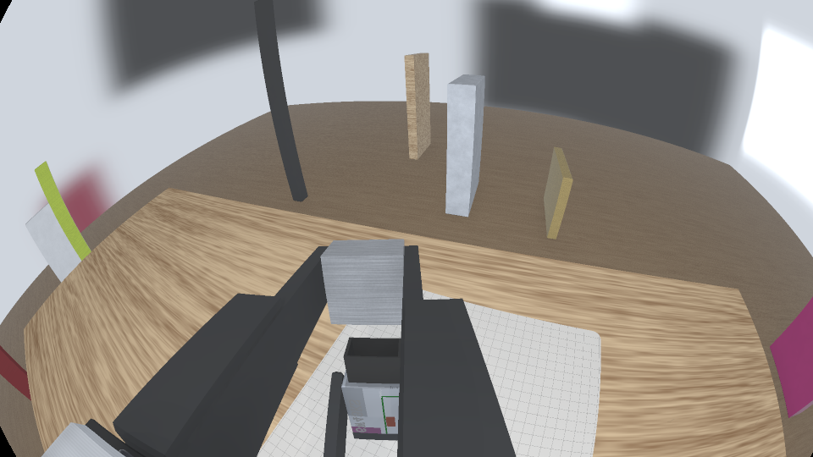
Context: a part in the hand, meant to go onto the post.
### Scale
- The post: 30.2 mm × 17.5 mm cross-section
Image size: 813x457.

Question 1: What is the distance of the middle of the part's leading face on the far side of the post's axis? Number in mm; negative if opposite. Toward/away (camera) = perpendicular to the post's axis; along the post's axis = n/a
0.0

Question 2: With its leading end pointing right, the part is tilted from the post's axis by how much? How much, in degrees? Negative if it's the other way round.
0.4

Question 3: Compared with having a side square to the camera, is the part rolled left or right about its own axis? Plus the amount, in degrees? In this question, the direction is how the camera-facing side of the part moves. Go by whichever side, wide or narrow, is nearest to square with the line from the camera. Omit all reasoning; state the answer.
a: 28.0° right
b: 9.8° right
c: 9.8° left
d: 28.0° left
c
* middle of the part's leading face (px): (370, 312)
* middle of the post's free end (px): (373, 347)
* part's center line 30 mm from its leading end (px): (365, 257)
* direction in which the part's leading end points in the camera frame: [0.02, 0.97, 0.25]
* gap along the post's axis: 22.5 mm
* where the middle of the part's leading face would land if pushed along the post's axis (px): (374, 347)
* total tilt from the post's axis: 0.4°
